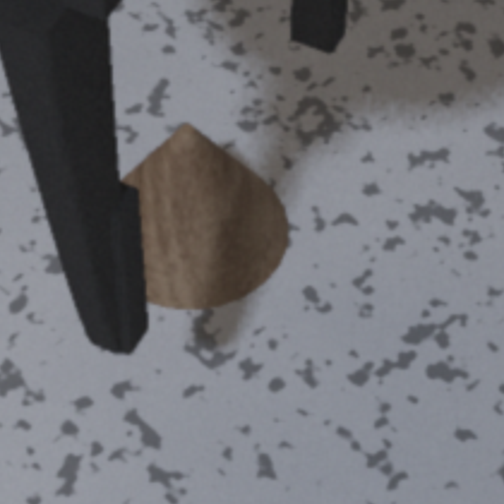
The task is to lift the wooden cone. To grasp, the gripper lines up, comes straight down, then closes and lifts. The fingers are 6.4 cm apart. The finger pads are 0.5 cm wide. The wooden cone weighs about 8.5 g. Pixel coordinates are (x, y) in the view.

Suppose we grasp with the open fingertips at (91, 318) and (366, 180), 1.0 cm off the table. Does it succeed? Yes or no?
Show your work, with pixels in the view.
Way in: clear.
The fingers overlap it by 0.2 cm from their tips.
They meet a corner or a slope.
That's too steep for friction to hold.
Answer: No
